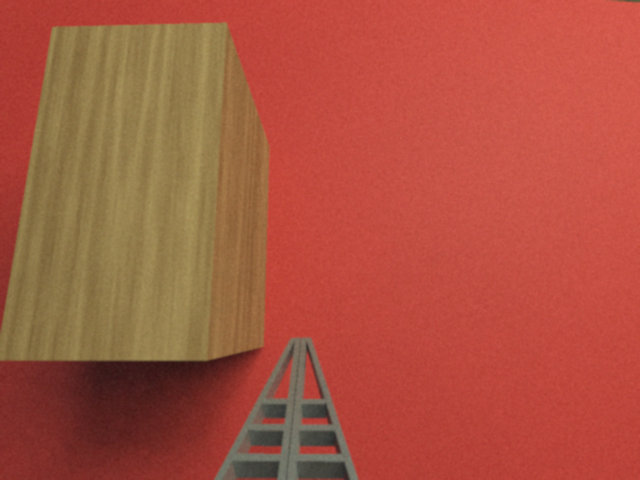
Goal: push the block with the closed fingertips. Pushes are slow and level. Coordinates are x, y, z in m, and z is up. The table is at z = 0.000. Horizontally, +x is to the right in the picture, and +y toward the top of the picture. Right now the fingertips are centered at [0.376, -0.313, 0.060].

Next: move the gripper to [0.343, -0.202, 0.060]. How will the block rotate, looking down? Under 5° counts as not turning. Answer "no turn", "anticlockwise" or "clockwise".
anticlockwise

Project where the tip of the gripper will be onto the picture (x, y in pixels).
[216, 41]

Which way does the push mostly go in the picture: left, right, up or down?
up
